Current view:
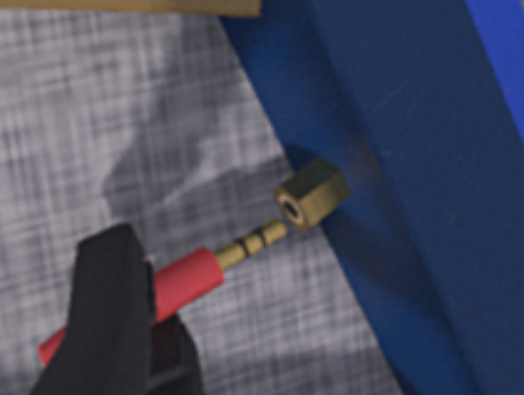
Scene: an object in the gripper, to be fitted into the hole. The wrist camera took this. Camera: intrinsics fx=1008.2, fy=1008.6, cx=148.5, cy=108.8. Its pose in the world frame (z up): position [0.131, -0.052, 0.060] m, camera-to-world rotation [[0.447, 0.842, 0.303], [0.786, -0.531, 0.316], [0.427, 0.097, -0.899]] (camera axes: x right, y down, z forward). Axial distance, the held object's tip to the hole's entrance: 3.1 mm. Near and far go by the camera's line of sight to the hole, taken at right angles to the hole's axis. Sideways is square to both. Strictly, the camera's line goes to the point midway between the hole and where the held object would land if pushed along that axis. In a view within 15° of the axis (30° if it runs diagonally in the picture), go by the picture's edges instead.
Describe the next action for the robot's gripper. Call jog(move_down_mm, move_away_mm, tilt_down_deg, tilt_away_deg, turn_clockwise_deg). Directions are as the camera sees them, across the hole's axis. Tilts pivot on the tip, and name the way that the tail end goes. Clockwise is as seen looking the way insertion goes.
jog(-1.2, -0.4, 7, 5, 0)
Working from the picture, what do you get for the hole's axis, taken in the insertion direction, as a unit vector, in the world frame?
[0.00, 1.00, 0.00]
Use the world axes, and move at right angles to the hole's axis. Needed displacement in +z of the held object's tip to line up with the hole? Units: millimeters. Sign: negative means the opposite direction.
-0.2
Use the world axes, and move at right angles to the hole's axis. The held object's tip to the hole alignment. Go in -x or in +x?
-x
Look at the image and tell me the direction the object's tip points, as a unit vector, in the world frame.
[0.15, 0.99, -0.01]
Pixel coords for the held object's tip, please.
[281, 226]
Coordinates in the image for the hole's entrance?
[291, 209]
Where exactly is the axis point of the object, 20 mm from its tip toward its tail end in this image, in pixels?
[180, 283]
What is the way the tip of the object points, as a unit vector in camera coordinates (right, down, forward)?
[0.84, -0.40, 0.37]
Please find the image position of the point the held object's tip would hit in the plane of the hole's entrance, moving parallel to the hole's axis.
[295, 215]
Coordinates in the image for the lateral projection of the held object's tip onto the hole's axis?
[277, 219]
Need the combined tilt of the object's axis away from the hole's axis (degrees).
8
